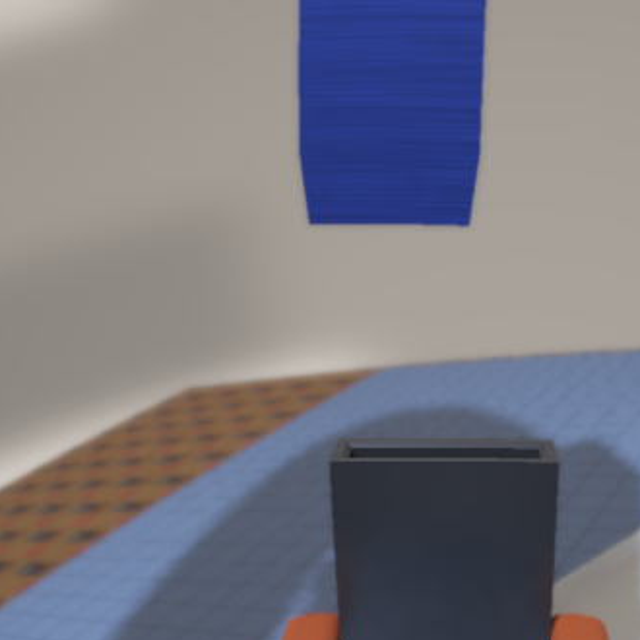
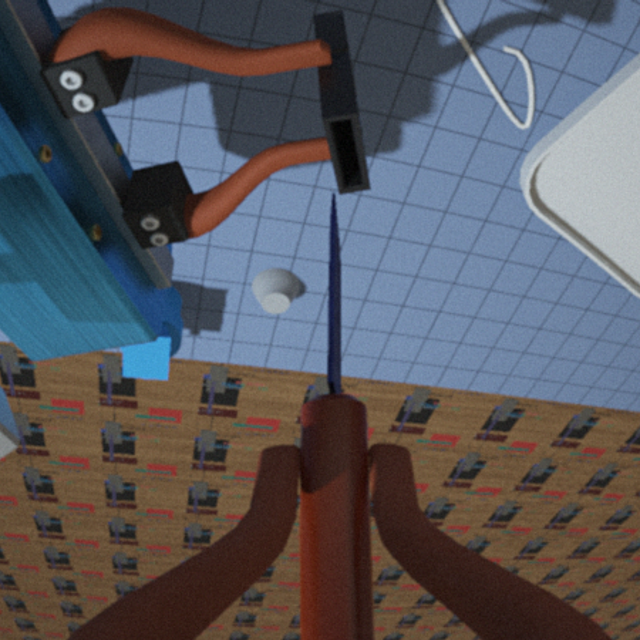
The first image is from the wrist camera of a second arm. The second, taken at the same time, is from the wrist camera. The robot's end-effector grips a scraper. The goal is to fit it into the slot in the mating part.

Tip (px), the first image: (388, 224)
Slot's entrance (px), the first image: (444, 449)
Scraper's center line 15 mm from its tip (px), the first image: (389, 89)
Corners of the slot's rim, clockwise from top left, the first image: (351, 443), (539, 444), (542, 456), (346, 456)
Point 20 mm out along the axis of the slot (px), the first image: (445, 286)
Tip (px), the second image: (336, 220)
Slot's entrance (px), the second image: (347, 156)
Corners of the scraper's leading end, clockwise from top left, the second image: (332, 193), (335, 193), (340, 244), (337, 244)
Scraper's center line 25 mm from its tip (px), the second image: (335, 312)
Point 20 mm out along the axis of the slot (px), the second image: (354, 211)
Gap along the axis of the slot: 27.6 mm
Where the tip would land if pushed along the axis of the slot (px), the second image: (328, 140)
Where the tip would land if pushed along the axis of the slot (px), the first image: (390, 460)
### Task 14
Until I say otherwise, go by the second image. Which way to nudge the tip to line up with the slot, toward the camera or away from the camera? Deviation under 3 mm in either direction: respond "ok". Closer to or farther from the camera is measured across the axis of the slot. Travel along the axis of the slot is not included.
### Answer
Away
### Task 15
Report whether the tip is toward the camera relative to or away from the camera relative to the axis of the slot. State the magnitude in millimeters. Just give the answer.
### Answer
6.0 mm toward
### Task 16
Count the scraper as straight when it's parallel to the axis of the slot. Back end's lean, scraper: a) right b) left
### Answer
b
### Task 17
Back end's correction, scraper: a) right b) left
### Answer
a
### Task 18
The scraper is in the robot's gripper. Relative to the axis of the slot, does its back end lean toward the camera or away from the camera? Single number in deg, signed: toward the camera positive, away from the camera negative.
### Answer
-1
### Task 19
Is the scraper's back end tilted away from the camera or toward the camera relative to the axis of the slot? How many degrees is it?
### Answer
1° away
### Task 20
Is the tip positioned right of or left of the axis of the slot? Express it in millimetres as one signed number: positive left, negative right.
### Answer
4.4
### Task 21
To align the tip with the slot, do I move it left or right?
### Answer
Right
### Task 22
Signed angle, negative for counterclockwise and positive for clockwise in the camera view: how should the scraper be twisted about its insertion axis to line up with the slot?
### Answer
-5°
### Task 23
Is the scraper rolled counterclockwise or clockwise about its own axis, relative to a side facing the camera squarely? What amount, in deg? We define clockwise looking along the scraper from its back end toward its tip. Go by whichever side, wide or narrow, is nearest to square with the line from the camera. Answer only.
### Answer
5° counterclockwise
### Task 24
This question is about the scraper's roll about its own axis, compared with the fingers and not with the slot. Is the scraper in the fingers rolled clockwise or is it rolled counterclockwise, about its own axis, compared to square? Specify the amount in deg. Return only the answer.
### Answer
3° counterclockwise
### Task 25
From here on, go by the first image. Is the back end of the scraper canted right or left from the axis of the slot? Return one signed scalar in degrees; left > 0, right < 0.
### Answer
0
